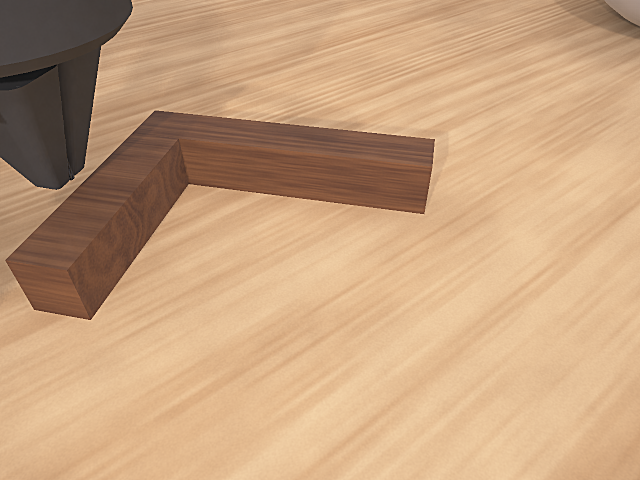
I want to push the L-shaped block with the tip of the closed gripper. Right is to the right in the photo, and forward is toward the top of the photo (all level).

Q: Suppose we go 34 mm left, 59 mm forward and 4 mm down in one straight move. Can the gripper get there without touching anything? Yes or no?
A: Yes
